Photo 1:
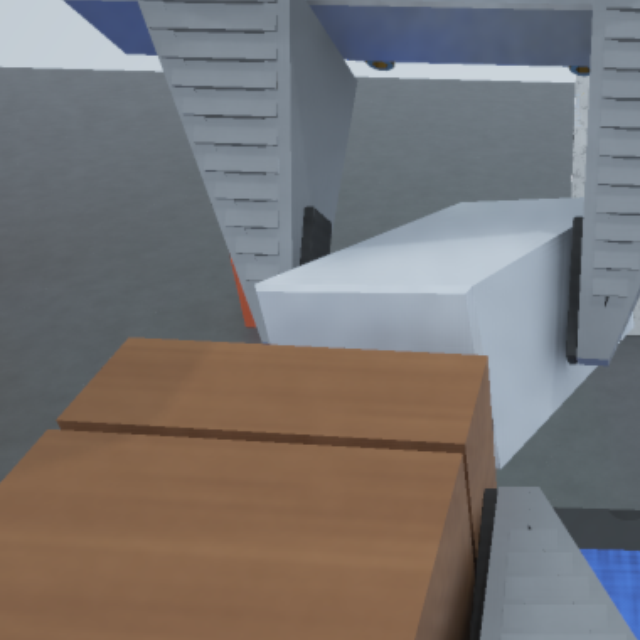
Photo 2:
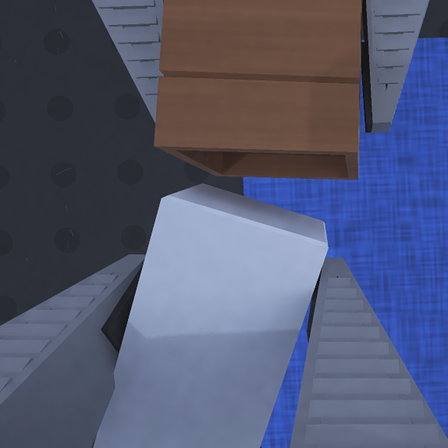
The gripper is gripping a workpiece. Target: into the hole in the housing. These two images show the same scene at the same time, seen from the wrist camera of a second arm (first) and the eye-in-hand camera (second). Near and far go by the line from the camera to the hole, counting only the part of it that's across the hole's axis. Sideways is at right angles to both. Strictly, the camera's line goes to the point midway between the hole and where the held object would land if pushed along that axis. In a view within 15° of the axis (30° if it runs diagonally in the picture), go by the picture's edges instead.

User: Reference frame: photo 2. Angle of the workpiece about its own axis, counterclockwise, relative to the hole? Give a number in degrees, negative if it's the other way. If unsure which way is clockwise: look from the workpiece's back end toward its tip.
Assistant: -10

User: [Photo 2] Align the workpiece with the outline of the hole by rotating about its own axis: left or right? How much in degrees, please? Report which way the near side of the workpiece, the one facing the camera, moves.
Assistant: Left, 10°

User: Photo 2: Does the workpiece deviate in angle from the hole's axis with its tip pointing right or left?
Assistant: Right

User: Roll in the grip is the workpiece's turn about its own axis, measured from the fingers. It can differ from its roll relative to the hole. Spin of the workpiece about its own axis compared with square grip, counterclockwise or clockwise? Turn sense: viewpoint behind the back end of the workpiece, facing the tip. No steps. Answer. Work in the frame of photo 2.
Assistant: Clockwise

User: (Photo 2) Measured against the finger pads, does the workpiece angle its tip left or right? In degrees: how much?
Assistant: Right, 18°

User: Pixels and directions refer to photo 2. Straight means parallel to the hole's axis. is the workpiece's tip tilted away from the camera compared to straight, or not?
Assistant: no

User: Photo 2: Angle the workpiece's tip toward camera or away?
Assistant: away

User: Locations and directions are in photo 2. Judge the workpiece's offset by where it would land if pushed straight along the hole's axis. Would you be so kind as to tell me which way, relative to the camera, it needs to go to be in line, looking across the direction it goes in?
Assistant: Away from the camera
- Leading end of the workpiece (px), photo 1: [372, 377]
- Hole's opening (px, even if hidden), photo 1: [331, 451]
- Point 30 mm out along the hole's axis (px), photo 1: [394, 310]
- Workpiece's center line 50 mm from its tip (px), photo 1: [536, 270]
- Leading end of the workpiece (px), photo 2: [258, 210]
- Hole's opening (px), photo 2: [275, 166]
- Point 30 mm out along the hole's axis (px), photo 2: [269, 299]
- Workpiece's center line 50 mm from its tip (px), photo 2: [197, 408]
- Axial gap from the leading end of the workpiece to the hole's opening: 10.5 mm
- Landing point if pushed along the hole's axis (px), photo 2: [260, 163]
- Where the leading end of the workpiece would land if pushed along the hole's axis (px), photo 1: [347, 433]

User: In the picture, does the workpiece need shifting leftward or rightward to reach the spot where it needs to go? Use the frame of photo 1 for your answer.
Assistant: It needs shifting leftward.

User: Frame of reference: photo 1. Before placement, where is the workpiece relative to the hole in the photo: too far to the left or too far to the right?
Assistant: It's too far to the right.
